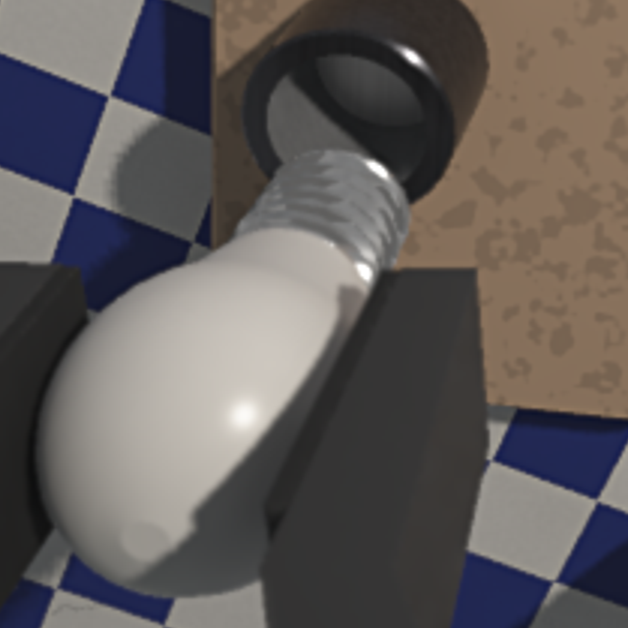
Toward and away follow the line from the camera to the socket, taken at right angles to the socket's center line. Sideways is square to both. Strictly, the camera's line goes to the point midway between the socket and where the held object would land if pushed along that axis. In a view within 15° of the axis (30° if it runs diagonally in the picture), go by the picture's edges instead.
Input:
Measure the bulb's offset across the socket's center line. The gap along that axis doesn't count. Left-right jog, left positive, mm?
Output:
3.4 mm
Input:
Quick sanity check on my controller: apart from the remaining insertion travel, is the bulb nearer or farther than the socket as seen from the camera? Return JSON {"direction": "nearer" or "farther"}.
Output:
{"direction": "farther"}
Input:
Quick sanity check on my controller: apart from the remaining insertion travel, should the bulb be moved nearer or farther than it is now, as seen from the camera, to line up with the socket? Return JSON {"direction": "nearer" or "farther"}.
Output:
{"direction": "nearer"}
